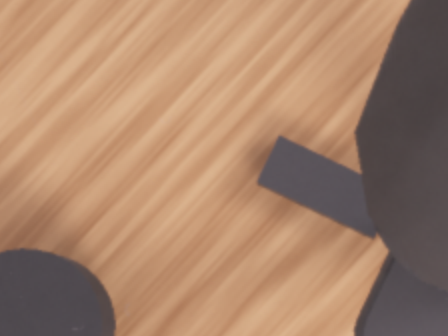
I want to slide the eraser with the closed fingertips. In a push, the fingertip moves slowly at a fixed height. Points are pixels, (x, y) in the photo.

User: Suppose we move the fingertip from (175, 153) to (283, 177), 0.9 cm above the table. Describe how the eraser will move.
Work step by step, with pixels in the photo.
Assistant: In the photo, it goes mostly right.
The center of mass is at (326, 188).
The push's line passes through the center of mass.
Pushing right, through the center of mass, slides it with almost no turn.
Answer: It slides along with almost no turn.
